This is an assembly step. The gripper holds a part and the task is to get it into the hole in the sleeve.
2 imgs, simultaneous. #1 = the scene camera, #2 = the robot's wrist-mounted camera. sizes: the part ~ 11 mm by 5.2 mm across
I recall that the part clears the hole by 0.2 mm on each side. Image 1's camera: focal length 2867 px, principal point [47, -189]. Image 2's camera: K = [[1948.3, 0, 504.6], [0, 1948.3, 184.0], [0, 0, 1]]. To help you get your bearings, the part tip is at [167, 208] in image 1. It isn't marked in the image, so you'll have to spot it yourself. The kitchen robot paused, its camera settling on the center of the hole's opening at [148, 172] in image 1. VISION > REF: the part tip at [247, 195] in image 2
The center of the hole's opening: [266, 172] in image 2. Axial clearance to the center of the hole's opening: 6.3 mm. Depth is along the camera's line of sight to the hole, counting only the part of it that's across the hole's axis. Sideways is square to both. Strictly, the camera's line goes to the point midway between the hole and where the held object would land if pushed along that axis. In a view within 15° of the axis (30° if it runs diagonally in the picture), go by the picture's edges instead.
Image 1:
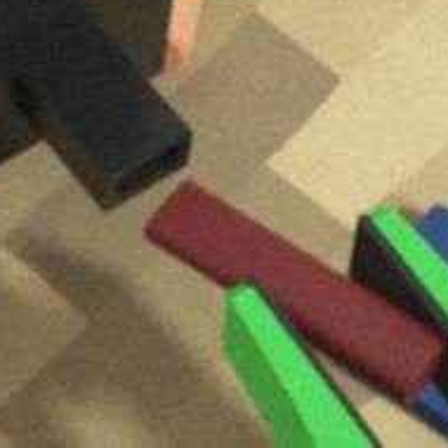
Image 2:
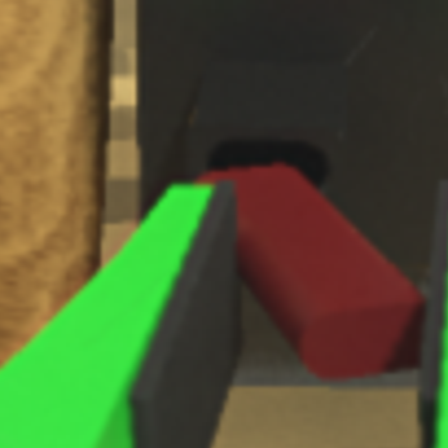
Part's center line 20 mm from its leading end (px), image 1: [284, 282]
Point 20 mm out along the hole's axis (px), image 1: [235, 274]
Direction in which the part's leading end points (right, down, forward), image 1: [-0.78, -0.44, 0.45]
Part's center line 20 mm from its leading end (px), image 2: [298, 253]
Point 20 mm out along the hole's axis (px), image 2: [255, 249]
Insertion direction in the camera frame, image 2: [-0.07, -0.34, 0.94]
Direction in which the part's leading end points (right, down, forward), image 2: [-0.33, -0.24, 0.91]
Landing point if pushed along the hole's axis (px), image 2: [251, 173]
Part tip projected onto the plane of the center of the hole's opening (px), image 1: [140, 177]
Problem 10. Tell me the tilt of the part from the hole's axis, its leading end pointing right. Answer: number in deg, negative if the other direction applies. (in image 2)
-14
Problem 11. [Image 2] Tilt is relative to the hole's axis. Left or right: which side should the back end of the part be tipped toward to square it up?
Left
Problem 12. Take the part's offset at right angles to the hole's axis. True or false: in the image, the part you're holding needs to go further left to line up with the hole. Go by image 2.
False
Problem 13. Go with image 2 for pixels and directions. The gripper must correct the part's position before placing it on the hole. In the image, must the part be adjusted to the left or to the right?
To the right
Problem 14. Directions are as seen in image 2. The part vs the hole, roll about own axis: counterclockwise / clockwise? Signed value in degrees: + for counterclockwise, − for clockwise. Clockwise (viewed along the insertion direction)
3
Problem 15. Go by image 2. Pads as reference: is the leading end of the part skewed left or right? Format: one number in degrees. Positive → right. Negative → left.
-19
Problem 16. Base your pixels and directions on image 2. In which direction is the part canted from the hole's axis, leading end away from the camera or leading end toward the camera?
Away
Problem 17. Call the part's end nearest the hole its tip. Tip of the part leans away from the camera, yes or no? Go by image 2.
Yes
